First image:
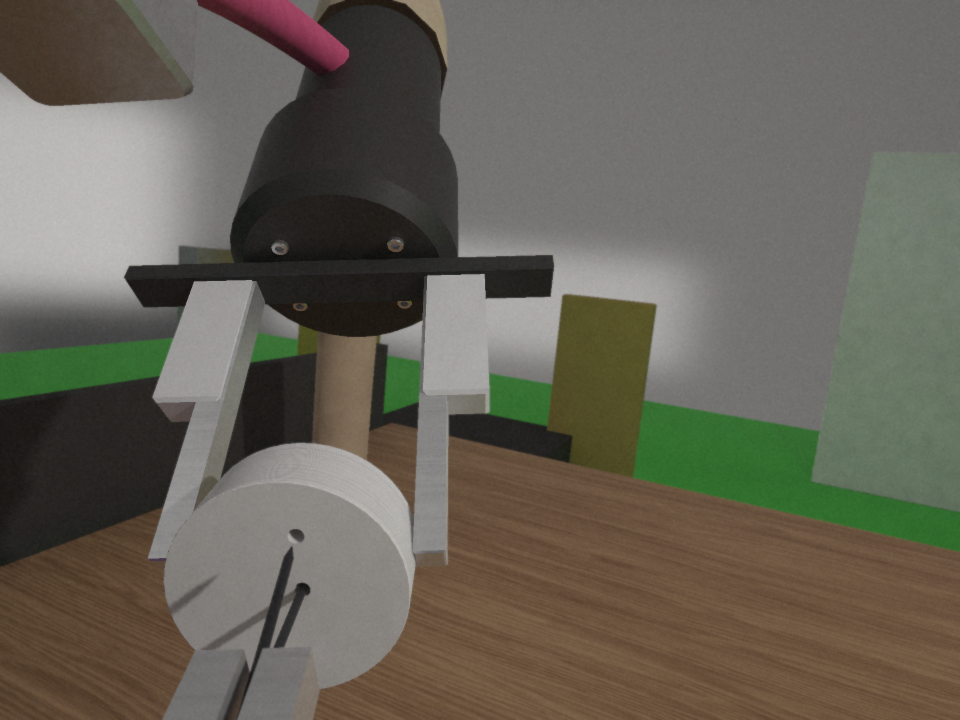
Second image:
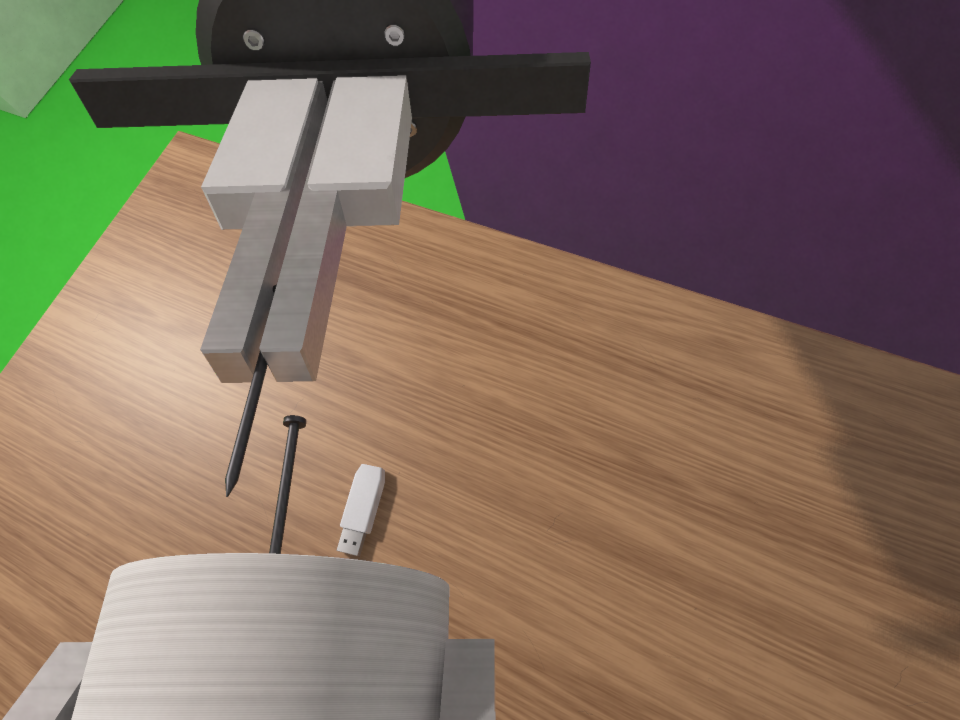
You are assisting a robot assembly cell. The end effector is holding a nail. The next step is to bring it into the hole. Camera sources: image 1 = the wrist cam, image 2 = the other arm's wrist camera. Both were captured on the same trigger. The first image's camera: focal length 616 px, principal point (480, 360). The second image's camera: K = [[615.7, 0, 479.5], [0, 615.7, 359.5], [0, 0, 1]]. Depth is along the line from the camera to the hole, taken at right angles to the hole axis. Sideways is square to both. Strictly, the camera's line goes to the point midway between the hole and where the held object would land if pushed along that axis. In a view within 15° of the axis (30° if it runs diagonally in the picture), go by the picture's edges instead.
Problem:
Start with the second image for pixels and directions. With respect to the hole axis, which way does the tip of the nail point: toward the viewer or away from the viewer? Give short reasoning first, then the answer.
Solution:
Tip at (227, 496)
20 mm back along its center line: (256, 387)
If it were straight, that would be at (251, 371)
The difference has a component of 11.6 px away from the viewer
At about 2.69 px/mm, that's 11.6 / 2.69 = 4.3 mm
Its rear end leans asin(4.3 / 20) = 12° that way, so its tip points toward the viewer
=> toward
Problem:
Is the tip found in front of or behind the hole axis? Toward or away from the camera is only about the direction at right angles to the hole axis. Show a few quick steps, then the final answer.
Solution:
The second image: tip at (227, 496), hole at (240, 571)
The first image: tip at (291, 546), hole at (296, 536)
Let g be the gap along the axis, d the offset away from the second image's camera, and s the offset to the right in the second image
s ≈ -3.6 mm
In the second image it looks 9.8 mm out along the axis: 0.99 g - 0.16 d = 9.8
In the first image it looks 0.2 mm across the axis (right is positive): 0.79 d - 0.61 s = 0.2
Solving: g = 9.5 mm, d = -2.5 mm
=> in front
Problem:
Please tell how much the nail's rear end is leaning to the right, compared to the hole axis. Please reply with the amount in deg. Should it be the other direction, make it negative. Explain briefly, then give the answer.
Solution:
Tip at (227, 496)
20 mm back along its center line: (256, 387)
If it were straight, that would be at (251, 371)
The difference has a component of 6.8 px to the right
At about 6.62 px/mm, that's 6.8 / 6.62 = 1.0 mm
Its rear end leans asin(1.0 / 20) = 3° that way, so its tip points to the left
=> 3
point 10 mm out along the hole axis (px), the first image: (281, 566)
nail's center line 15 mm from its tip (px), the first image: (272, 616)
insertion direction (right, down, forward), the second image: [0.00, 0.88, -0.48]
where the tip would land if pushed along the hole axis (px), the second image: (213, 566)
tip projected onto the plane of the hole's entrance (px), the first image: (305, 519)
